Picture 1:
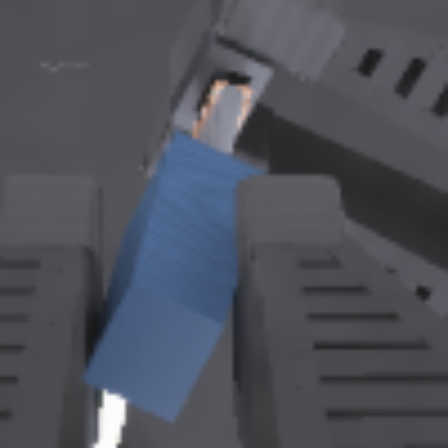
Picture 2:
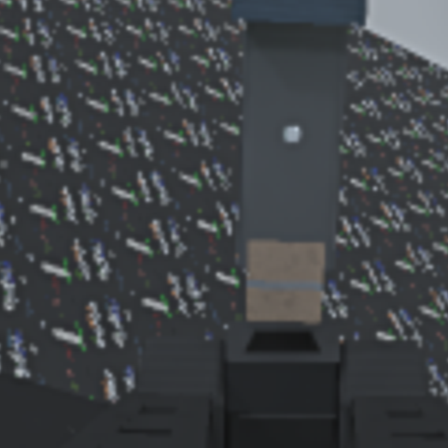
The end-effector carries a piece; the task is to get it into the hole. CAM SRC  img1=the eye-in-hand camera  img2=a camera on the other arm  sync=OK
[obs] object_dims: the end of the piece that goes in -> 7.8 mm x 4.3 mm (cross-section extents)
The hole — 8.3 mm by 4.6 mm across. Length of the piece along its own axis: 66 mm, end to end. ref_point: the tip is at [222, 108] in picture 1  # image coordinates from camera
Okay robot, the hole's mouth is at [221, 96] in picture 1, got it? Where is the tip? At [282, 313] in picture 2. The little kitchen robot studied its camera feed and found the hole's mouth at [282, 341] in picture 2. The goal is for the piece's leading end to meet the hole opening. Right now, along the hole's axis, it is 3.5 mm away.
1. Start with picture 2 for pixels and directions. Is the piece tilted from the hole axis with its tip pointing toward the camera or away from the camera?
Toward

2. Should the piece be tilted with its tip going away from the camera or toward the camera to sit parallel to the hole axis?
Away

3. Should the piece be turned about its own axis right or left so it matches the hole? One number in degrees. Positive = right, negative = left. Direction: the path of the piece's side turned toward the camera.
-2

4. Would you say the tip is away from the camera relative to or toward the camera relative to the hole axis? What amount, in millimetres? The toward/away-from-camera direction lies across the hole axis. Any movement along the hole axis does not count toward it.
Toward, 0.1 mm

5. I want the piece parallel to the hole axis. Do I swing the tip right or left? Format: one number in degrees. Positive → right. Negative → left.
2
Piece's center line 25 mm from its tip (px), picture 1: [201, 180]
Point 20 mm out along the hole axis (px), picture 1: [226, 166]
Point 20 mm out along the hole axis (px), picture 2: [285, 170]
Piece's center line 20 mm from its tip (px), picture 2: [291, 128]
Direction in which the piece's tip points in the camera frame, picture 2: [-0.05, 0.91, 0.41]
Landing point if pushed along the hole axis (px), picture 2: [282, 341]
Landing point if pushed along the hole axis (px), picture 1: [221, 97]
